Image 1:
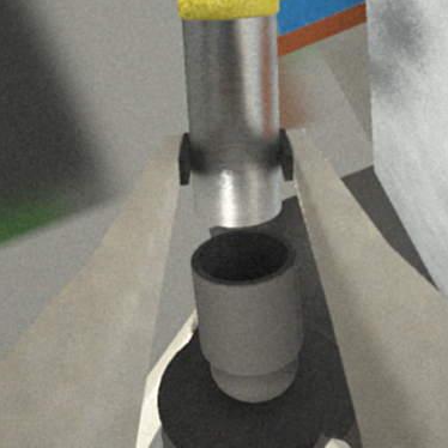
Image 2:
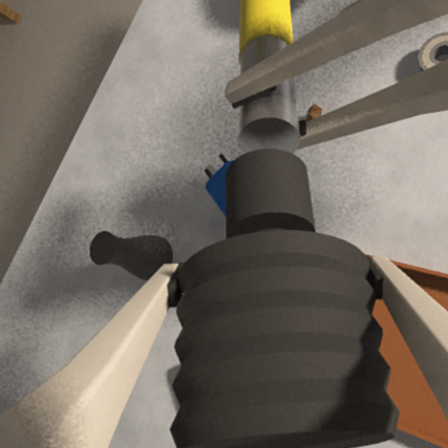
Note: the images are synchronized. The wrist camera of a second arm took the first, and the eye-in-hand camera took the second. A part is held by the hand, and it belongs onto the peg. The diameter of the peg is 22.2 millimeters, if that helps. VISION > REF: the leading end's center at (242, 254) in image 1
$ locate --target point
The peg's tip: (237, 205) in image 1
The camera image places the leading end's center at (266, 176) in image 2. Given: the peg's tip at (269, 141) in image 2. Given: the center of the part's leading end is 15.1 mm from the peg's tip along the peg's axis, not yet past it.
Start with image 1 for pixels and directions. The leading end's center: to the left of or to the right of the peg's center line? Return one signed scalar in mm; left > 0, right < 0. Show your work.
Leading end at (242, 254), peg at (237, 205)
Gap along the axis ≈ 15.1 mm
Pushed straight on, it lands at (240, 202)
Its miss has a component of 3.2 px right
Scale that way ≈ 3.89 px/mm
Offset = 3.2 / 3.89 = 0.8 mm
=> -0.8
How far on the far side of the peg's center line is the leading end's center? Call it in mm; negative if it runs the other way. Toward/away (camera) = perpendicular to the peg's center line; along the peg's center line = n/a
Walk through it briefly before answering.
Image 1: leading end at (242, 254), peg at (237, 205)
Image 2: leading end at (266, 176), peg at (269, 141)
Let g be the gap along the axis, d the offset away from image 1's camera, and s the offset to the right in image 1
s ≈ 0.8 mm
In image 1 it looks 12.7 mm out along the axis: 0.9 g - 0.44 d = 12.7
In image 2 it looks -1.3 mm across the axis (right is positive): -0.88 d + 0.48 s = -1.3
Solving: g = 15.0 mm, d = 1.9 mm
=> 1.9
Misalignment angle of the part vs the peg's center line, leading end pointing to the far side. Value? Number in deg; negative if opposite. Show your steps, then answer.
Leading end at (242, 254)
50 mm back along its center line: (259, 414)
If it were straight, that would be at (250, 412)
The difference has a component of 2.3 px to the near side
At about 3.0 px/mm, that's 2.3 / 3.0 = 0.8 mm
Its tail end leans asin(0.8 / 50) = 1° that way, so its leading end points to the far side
=> 1
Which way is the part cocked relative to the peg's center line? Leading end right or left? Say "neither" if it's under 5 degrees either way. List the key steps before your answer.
Leading end at (242, 254)
50 mm back along its center line: (259, 414)
If it were straight, that would be at (250, 412)
The difference has a component of 9.3 px right
At about 3.51 px/mm, that's 9.3 / 3.51 = 2.6 mm
Its tail end leans asin(2.6 / 50) = 3° that way, so its leading end points left
=> neither
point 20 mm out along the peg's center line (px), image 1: (240, 275)
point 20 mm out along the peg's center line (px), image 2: (270, 183)
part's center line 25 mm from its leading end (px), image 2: (271, 238)
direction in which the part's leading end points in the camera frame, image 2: [-0.06, -0.85, 0.53]
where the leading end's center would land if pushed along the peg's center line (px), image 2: (265, 144)
